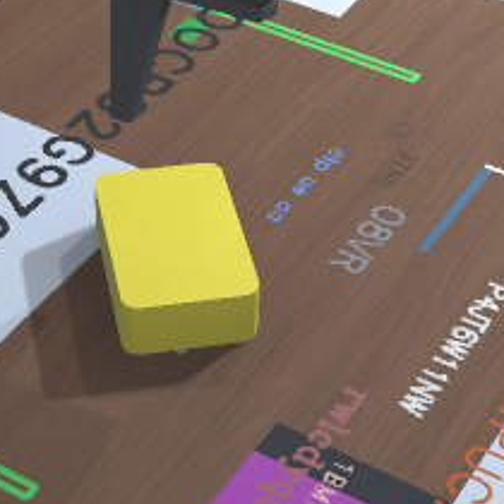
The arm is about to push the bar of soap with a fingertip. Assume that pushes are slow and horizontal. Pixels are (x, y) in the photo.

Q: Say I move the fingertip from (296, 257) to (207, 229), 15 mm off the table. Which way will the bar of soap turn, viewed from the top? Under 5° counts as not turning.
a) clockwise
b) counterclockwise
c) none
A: b
